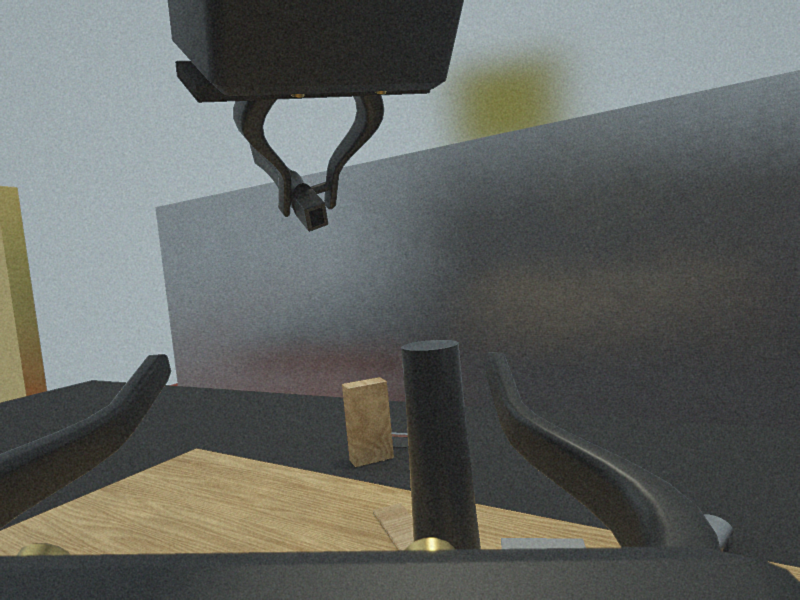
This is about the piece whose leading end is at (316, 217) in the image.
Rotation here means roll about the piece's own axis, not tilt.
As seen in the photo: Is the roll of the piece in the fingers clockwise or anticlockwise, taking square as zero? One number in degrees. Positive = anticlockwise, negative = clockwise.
12
